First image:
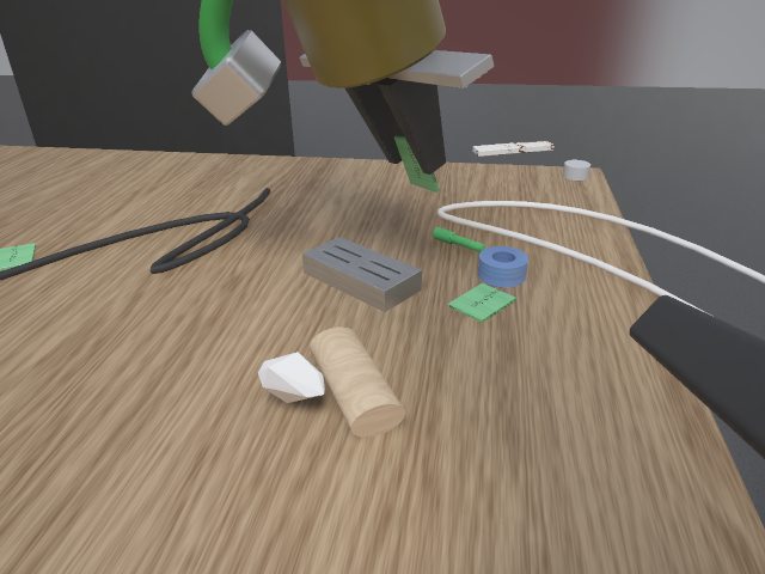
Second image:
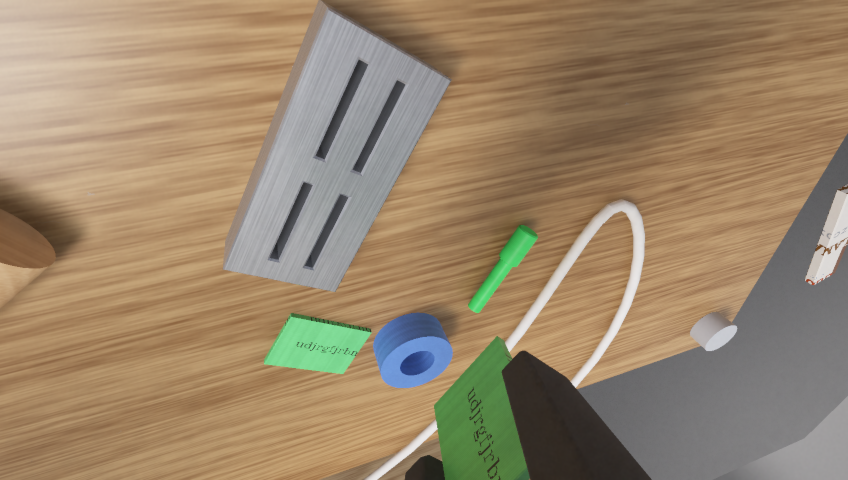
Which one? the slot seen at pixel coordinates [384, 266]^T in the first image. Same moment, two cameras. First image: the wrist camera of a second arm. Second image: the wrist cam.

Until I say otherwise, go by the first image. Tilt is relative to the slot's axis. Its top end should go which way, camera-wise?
Away from the camera.
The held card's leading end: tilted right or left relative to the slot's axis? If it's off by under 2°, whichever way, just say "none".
Right
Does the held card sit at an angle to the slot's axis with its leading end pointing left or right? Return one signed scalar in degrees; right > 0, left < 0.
17.7
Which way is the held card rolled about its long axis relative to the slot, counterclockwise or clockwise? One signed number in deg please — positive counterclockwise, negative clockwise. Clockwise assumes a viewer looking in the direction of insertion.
-9.8
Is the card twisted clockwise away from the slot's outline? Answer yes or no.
Yes
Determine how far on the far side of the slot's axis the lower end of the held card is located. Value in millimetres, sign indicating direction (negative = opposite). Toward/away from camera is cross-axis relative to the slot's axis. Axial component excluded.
22
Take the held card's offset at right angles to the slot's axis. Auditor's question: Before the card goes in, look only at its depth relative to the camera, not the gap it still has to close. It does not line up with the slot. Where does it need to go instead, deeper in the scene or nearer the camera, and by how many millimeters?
Nearer the camera, 22 mm
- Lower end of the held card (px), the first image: [424, 187]
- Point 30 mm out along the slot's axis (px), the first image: [384, 219]
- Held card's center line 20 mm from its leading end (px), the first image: [414, 158]
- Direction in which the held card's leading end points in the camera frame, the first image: [0.32, 0.72, 0.61]
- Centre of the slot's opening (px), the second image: [326, 233]
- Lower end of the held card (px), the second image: [467, 372]
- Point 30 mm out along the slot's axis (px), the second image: [345, 310]
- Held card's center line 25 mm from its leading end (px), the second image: [493, 461]
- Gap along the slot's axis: 40 mm
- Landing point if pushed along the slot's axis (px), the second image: [416, 268]
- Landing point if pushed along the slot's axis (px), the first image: [423, 249]
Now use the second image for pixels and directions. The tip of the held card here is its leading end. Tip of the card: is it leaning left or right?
Right.
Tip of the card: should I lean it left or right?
Left.
